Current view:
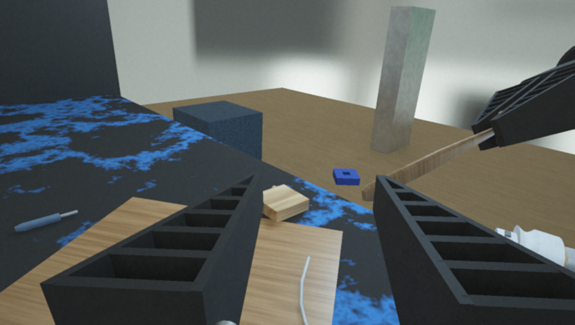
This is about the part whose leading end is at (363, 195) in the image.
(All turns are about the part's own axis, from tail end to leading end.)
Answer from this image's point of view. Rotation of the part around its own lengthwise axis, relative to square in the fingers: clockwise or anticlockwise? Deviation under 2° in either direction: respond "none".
Clockwise

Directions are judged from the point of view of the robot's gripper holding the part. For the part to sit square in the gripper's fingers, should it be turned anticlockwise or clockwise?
Clockwise

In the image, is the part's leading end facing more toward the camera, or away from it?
Toward
